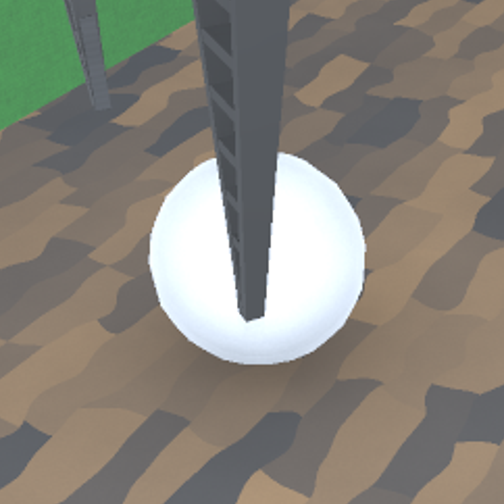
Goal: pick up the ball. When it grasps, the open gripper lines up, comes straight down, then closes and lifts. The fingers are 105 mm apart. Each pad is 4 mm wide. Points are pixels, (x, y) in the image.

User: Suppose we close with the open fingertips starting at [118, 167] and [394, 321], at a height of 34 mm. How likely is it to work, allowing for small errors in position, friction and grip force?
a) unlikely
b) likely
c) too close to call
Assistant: b
